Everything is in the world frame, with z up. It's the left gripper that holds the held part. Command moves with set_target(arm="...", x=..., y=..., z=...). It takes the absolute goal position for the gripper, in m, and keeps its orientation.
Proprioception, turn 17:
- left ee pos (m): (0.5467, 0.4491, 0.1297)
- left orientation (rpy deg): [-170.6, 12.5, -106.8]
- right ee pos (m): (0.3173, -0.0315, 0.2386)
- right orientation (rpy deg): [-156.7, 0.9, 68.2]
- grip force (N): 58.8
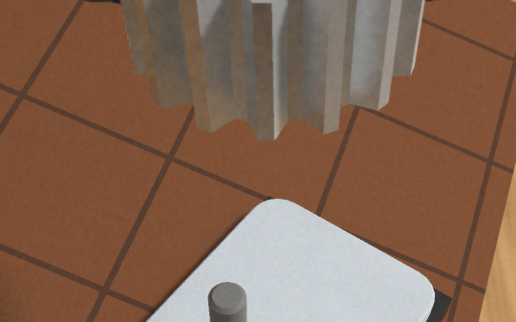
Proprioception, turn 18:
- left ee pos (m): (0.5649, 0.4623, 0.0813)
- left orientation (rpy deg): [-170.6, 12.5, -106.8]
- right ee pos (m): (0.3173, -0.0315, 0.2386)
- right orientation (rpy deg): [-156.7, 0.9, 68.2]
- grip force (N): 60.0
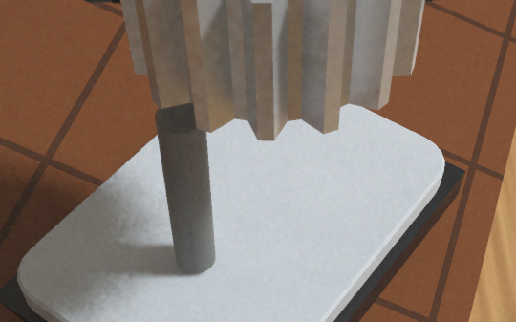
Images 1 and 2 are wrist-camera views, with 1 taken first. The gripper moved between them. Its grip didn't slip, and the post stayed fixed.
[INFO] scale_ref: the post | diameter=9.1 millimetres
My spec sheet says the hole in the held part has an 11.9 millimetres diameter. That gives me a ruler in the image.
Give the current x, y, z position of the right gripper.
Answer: (0.3173, -0.0315, 0.2386)
